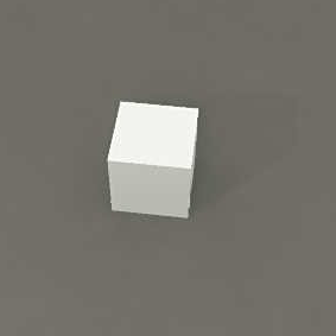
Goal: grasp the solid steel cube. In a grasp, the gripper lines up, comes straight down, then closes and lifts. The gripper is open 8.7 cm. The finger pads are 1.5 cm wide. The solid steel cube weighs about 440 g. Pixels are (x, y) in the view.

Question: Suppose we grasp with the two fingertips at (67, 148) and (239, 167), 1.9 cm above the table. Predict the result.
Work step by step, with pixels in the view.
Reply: Way in: clear.
The fingers overlap it by 1.9 cm from their tips.
Width at the pads: 3.8 cm
Once gripped, the pads press on it head-on.
Weight: about 440 g
Center of mass: (154, 160), 0.2 cm horizontally from the middle of where it's gripped
The pads can hold that.
Answer: It's held firmly, and lifts cleanly.
